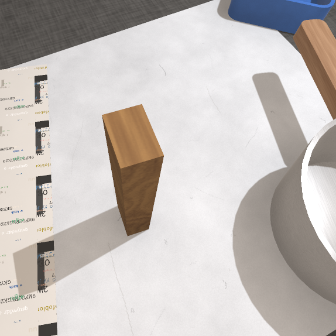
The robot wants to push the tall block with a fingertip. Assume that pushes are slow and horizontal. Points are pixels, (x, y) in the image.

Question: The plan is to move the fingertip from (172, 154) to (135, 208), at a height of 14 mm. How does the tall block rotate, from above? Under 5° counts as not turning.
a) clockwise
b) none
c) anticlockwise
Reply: c
